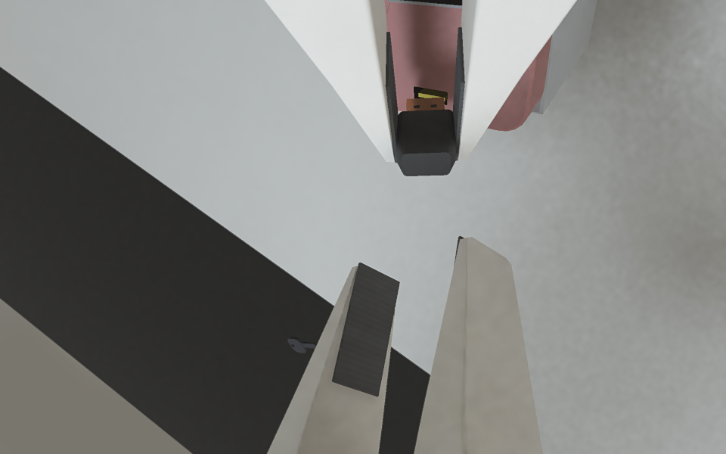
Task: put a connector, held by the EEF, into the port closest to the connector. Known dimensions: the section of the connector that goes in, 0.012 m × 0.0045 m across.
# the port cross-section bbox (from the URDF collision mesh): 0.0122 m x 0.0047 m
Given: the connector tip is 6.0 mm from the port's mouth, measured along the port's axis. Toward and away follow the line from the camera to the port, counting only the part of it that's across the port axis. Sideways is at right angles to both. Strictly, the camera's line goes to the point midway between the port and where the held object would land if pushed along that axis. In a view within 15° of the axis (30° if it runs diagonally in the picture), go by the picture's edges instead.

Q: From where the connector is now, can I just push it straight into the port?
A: Not yet. Swing the connector's rear end 20° up in the image and 17° away from the camera, pivoting on its tip. Shift the connector 1 mm up in the image and 1 mm away from the camera. Then guide it straight in.
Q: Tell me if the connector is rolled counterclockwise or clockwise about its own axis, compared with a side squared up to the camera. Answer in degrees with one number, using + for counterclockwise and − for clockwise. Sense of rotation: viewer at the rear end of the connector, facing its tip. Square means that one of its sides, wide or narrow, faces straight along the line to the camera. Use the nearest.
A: 0
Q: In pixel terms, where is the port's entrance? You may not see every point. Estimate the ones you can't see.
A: [430, 95]
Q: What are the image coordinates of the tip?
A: [425, 104]
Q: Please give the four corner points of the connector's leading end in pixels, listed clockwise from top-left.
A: [406, 98], [444, 96], [443, 109], [406, 111]
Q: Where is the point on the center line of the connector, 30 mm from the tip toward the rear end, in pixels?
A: [426, 156]
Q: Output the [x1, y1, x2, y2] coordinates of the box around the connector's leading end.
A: [406, 96, 444, 111]
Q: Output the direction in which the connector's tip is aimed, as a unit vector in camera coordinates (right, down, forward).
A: [0.08, -0.66, 0.75]
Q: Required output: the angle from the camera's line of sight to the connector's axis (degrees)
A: 28°
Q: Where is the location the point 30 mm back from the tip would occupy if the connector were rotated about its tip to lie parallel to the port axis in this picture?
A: [379, 149]
